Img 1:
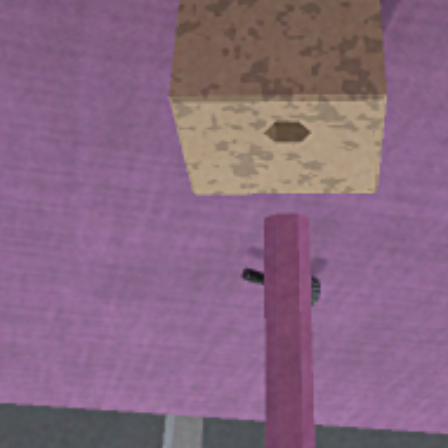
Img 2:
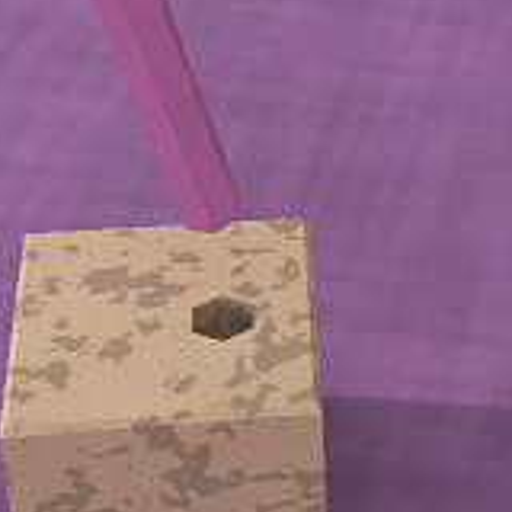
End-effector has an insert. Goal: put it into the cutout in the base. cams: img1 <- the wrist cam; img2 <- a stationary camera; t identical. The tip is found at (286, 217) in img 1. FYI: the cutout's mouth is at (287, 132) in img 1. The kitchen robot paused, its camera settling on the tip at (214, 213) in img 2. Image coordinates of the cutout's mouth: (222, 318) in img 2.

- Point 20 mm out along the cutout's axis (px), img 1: (286, 240)
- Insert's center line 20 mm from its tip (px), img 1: (288, 347)
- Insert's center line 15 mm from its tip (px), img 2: (175, 114)
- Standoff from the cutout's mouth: 16.0 mm
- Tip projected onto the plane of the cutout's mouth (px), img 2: (222, 318)
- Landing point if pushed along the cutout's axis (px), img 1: (287, 132)
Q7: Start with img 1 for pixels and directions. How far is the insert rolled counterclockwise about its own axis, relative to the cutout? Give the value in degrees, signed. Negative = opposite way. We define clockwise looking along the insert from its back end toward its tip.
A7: -2
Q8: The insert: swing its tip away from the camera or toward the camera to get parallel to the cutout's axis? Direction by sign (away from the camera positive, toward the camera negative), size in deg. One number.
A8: 13
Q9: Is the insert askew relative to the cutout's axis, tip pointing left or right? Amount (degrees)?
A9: Left, 1°
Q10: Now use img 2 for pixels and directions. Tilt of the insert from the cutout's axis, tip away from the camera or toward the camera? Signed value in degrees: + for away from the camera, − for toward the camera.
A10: 0
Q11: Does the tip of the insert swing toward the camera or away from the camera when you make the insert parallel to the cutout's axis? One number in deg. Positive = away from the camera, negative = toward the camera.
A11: 0
